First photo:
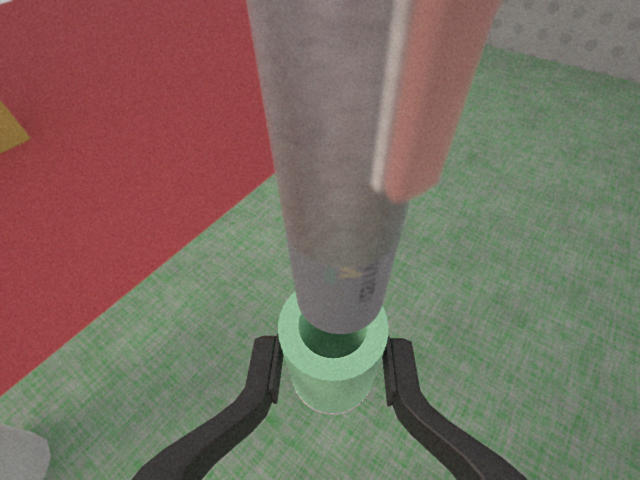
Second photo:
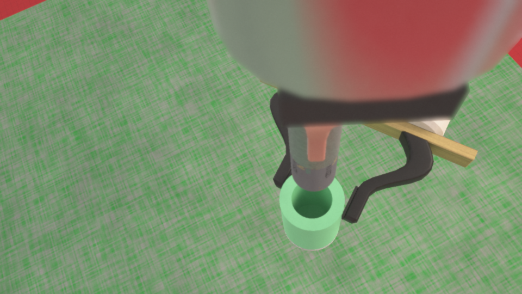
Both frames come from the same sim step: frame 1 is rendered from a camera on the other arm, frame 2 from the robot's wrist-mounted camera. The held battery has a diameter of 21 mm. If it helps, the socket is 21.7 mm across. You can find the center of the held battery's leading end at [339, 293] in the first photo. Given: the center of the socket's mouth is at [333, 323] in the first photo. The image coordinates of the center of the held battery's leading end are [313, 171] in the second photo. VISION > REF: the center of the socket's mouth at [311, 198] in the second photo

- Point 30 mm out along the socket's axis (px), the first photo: [333, 272]
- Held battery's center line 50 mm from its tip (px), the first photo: [348, 97]
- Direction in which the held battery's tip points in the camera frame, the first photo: [0.01, 0.60, 0.80]
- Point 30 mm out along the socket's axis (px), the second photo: [312, 177]
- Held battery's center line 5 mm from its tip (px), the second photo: [313, 167]
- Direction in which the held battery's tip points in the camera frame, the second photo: [0.09, 0.43, 0.90]
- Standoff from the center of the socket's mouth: 27.2 mm
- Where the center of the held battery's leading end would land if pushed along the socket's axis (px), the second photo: [312, 190]
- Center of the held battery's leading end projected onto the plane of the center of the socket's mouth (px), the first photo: [337, 337]
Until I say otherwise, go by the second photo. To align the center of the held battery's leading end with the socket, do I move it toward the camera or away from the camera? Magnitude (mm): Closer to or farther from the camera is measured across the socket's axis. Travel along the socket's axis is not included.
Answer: Toward, 4.6 mm
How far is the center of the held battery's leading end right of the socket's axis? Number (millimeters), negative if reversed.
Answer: +0.4
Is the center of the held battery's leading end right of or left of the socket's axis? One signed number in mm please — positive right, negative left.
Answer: +0.4
